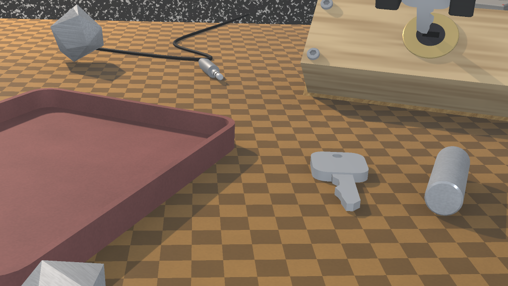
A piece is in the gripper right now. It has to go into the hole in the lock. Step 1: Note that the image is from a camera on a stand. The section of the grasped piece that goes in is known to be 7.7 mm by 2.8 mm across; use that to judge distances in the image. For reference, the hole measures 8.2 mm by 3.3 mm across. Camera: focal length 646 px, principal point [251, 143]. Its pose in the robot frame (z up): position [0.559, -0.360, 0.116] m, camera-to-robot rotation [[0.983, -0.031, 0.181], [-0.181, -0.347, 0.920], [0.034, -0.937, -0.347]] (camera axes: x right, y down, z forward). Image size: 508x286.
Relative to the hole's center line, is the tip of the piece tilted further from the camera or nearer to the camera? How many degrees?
9 degrees further

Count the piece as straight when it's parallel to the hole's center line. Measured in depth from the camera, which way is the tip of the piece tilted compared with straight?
Away from the camera

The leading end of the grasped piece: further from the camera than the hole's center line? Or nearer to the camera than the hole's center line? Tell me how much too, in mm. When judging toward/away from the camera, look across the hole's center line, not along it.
1.7 mm further

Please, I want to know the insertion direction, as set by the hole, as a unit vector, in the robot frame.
[0.34, 0.60, -0.72]

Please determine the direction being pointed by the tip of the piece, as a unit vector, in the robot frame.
[0.38, 0.70, -0.60]

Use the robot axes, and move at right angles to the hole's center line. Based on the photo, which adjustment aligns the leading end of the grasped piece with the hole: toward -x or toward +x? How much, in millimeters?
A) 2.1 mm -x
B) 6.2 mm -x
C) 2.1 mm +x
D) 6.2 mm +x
C

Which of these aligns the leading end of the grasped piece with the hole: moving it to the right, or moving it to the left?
right

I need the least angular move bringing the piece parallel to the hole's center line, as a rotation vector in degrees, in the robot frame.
[-8, 4, -1]

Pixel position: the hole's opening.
[430, 34]

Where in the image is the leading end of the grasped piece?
[424, 30]

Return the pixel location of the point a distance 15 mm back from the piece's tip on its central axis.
[425, 15]

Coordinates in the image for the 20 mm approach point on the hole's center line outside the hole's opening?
[432, 8]

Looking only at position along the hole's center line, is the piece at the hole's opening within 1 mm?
yes

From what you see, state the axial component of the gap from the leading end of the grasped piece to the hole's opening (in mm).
0.4

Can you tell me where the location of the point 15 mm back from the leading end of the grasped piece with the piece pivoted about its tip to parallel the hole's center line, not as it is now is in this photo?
[425, 11]

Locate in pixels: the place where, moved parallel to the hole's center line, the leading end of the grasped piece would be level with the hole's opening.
[424, 31]

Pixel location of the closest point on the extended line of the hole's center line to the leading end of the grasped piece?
[430, 33]
